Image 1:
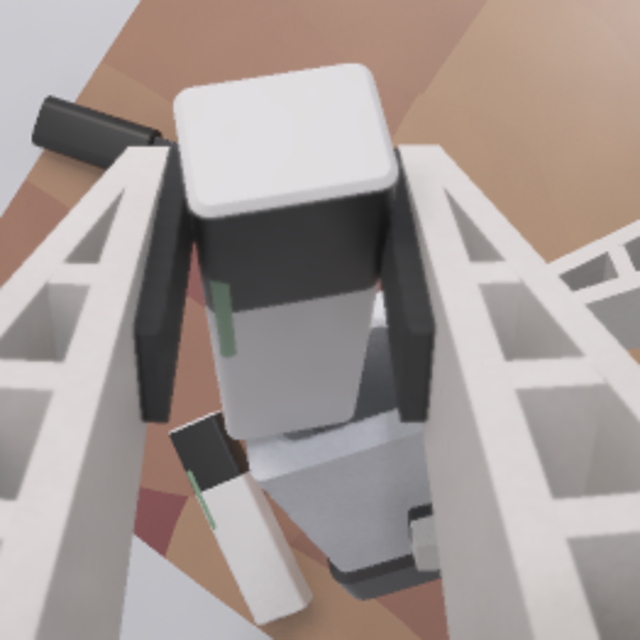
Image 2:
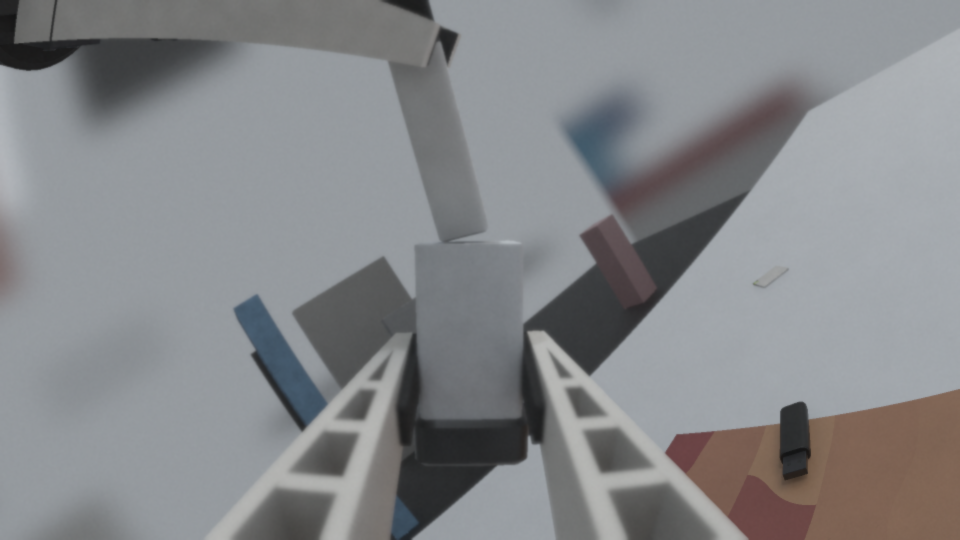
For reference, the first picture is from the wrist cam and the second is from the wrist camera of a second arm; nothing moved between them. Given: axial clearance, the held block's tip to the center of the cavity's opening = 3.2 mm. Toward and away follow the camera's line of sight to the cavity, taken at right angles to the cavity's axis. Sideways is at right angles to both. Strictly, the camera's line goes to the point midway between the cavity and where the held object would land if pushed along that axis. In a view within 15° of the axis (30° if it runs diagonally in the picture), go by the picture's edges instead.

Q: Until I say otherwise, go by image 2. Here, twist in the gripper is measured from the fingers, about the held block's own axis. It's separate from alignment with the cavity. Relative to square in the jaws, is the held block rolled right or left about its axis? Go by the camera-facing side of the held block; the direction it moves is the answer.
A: Right
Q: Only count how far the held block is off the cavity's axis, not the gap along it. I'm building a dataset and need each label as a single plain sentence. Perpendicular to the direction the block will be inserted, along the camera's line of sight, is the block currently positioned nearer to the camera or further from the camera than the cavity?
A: It is positioned further from the camera.
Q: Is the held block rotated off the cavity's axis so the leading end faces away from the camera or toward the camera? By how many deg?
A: Away, 17°
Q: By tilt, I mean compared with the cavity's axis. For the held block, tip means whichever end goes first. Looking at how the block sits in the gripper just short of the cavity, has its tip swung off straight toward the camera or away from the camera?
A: Its tip has swung 17° away from the camera.
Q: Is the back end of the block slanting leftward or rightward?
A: It slants leftward.
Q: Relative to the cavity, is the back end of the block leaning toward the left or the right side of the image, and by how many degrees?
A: Toward the left side, 14 degrees
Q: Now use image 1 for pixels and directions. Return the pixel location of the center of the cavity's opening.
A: x=336, y=380
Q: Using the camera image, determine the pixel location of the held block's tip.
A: x=284, y=389
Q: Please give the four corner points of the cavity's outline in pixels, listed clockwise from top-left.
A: x=266, y=359, x=389, y=318, x=411, y=400, x=281, y=442
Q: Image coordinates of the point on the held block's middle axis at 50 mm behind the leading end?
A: x=284, y=194
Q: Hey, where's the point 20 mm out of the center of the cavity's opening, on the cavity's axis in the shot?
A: x=281, y=294
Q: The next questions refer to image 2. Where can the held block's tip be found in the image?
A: x=464, y=227
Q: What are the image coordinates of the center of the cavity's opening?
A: x=468, y=242
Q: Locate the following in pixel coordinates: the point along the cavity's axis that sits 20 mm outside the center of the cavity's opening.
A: x=467, y=150
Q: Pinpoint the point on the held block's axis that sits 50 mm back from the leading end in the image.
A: x=404, y=11
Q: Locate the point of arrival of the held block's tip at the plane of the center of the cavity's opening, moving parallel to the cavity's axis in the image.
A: x=464, y=241
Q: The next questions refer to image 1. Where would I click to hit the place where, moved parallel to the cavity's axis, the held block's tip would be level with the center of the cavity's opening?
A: x=293, y=401
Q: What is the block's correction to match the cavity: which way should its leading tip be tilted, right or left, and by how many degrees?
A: Right, 11 degrees
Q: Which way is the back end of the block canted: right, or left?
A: It's canted right.
